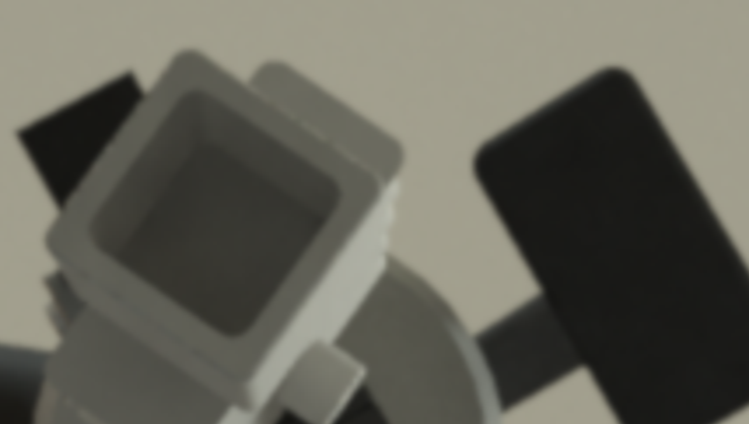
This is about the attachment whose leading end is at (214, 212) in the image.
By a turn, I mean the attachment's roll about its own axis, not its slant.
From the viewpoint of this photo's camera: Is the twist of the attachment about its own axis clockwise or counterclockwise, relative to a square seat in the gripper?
counterclockwise
